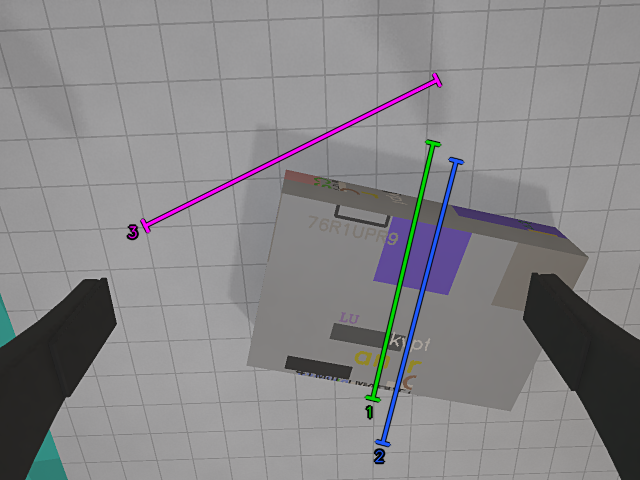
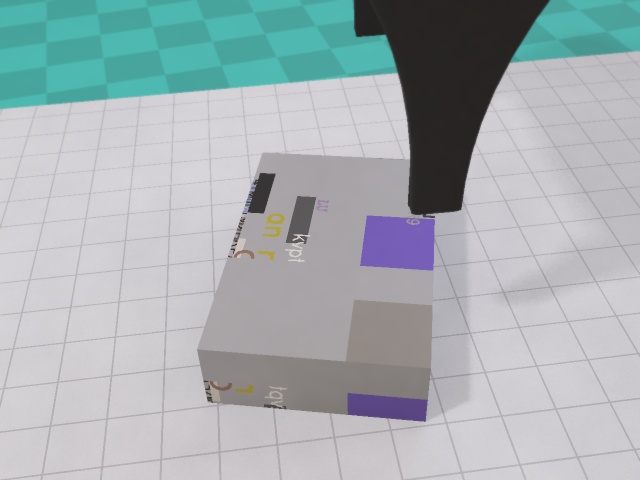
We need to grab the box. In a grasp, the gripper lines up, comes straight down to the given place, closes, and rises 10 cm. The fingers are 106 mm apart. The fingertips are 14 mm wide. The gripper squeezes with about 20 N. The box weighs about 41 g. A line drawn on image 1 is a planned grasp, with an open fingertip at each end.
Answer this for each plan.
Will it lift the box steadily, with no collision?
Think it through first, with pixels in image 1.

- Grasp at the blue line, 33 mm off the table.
Open fingertips: [382, 443] and [456, 160]
Way in: clear.
Between the pads: nothing. They close 9 mm short of it.
Answer: No
